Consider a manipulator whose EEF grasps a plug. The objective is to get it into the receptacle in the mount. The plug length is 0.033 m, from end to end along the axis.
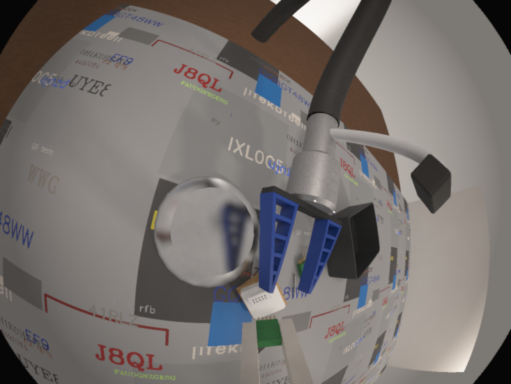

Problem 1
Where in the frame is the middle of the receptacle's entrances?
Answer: [259, 299]

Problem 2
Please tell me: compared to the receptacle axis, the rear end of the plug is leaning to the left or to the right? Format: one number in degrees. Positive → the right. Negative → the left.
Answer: -5

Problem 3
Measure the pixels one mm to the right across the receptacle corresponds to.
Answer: 0.9

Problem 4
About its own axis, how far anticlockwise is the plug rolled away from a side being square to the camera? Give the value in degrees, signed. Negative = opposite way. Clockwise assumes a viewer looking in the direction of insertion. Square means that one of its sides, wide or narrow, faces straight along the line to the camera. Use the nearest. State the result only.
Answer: -3

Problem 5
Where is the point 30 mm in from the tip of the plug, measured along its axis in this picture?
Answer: [269, 341]

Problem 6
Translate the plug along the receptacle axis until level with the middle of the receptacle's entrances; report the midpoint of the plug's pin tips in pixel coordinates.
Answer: [260, 294]

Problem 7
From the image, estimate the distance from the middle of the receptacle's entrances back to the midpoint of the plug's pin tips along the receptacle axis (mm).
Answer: 43 mm

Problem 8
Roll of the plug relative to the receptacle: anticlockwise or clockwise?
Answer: clockwise

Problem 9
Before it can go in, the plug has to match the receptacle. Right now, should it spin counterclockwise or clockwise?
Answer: counterclockwise

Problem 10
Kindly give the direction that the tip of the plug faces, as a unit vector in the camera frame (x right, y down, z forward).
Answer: [-0.03, -0.02, 1.00]

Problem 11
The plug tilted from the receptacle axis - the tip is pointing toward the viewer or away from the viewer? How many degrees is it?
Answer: toward, 1°

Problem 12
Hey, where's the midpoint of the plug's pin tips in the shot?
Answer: [266, 318]

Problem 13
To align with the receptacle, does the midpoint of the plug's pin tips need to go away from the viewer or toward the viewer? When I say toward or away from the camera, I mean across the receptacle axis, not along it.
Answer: away

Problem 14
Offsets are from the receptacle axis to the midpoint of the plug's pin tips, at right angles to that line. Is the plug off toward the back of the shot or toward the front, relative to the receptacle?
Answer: Toward the front
